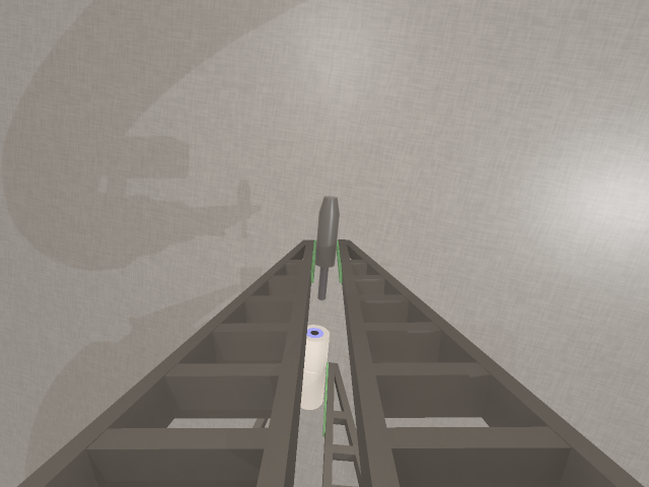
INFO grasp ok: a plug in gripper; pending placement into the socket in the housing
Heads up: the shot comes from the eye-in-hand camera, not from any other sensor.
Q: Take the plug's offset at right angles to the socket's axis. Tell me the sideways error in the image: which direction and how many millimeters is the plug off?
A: Right, 2 mm

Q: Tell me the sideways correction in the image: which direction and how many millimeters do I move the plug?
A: Left, 2 mm

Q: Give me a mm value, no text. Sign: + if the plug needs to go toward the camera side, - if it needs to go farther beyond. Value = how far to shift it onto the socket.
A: -14
